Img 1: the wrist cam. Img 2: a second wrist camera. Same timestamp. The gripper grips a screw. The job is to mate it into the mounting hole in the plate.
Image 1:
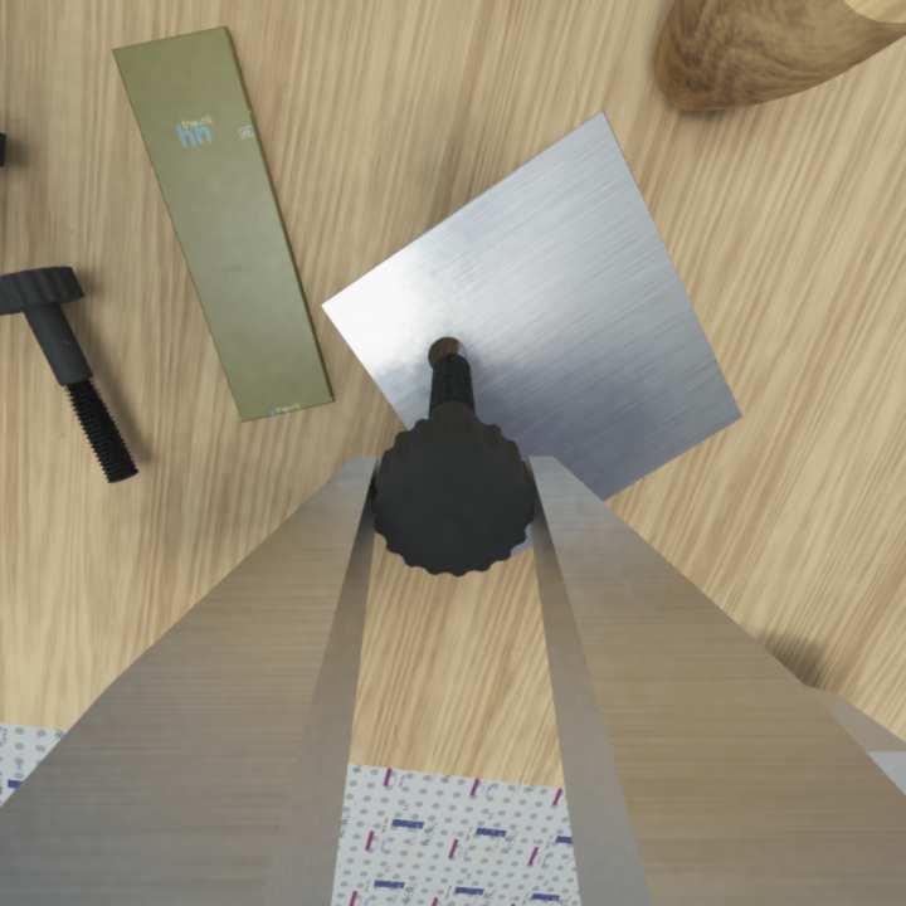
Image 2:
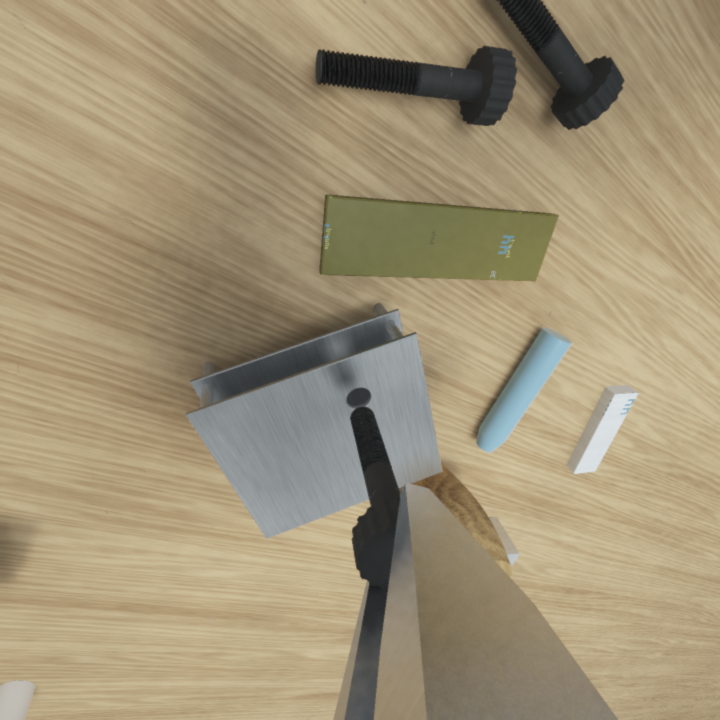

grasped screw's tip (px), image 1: [451, 371]
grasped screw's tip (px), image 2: [362, 416]
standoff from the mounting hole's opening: 12.4 mm

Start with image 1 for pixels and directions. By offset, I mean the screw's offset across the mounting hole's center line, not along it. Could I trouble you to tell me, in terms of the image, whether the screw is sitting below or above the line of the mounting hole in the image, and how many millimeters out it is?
Below, 1.9 mm

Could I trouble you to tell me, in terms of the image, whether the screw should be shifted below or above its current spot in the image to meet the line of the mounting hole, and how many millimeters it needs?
Above, 1.9 mm
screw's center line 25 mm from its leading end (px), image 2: [373, 456]
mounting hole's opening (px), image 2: [358, 398]
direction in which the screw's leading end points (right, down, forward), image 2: [-0.15, -0.42, 0.89]
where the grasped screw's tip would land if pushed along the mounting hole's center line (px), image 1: [448, 363]
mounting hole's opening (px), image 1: [447, 356]
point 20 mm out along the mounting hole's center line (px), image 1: [453, 368]

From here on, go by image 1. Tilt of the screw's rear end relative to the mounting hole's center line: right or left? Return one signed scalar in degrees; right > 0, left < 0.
-4.6
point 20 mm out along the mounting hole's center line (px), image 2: [371, 429]
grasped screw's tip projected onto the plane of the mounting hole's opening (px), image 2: [354, 398]

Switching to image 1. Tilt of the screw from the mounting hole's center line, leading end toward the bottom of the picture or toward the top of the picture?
up

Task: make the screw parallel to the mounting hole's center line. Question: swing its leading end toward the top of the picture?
no
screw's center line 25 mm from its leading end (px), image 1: [452, 406]

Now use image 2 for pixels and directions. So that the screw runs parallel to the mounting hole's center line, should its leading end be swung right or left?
left

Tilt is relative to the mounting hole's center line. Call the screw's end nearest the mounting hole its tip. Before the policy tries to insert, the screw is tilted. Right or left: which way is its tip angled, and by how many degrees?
Right, 3.6 degrees
